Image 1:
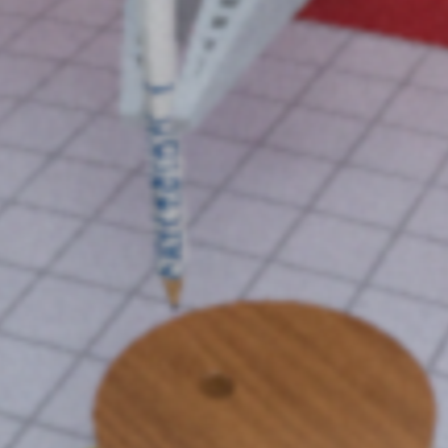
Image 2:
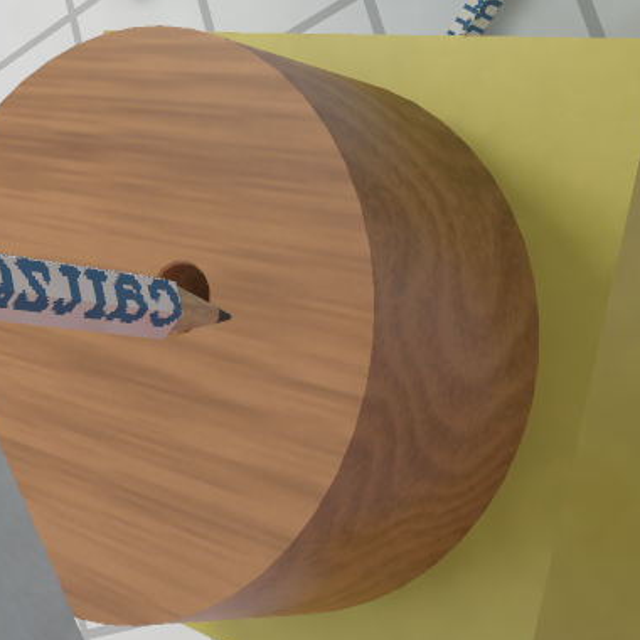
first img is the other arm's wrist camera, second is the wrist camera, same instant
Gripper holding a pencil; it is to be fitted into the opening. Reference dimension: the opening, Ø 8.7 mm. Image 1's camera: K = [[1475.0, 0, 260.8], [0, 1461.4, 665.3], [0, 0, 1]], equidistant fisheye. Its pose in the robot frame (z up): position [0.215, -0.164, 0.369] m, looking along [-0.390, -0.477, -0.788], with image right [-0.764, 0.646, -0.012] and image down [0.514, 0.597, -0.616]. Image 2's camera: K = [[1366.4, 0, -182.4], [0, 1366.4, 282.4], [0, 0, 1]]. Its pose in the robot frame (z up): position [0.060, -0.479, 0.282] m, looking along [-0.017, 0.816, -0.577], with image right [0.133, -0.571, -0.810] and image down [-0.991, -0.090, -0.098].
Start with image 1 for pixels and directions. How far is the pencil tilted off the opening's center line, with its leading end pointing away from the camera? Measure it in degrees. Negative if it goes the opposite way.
0
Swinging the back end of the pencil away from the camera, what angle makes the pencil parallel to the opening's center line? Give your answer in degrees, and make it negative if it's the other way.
0
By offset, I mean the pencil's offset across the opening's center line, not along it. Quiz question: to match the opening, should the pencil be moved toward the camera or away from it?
Toward it
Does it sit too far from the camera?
Yes.
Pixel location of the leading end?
x=174, y=311
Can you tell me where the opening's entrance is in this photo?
x=216, y=385
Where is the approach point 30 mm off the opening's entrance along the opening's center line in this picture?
x=211, y=281
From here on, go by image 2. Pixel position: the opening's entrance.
x=179, y=297
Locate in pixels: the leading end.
x=228, y=317
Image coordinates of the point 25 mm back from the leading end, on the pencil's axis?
x=66, y=295
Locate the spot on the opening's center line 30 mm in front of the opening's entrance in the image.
x=1, y=272
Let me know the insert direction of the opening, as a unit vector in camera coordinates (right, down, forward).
[0.81, 0.10, 0.58]
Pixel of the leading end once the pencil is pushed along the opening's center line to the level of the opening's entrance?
x=290, y=325
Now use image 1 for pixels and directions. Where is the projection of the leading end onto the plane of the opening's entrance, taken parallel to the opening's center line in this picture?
x=177, y=348
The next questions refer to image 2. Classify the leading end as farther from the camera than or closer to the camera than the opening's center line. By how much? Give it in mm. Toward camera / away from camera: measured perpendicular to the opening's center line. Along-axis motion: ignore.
Closer, 16.4 mm
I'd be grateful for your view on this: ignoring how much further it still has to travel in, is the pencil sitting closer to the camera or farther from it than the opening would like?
closer
